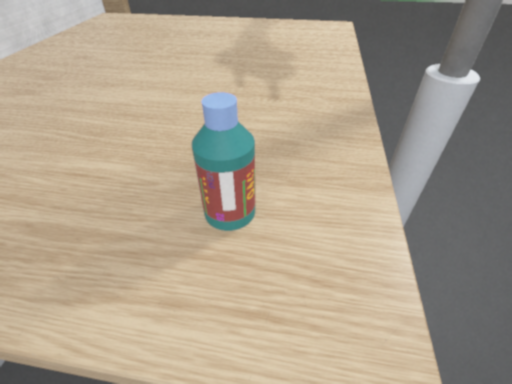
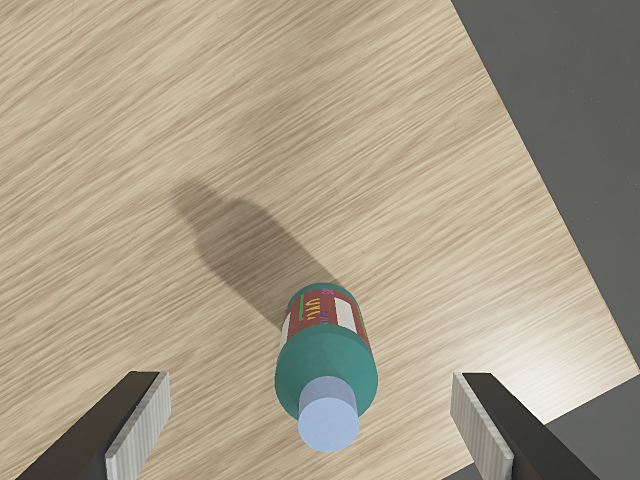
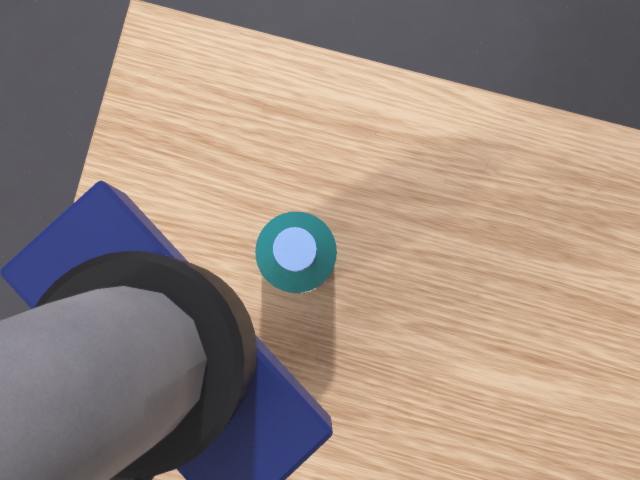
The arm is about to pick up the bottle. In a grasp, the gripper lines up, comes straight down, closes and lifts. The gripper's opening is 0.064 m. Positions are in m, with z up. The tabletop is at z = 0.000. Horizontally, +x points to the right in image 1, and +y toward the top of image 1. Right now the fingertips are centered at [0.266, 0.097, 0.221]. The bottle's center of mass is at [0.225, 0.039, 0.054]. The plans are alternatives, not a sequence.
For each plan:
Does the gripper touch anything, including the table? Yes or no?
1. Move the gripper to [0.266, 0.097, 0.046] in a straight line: No
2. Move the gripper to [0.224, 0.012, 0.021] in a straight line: Yes
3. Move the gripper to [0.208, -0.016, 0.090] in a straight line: No
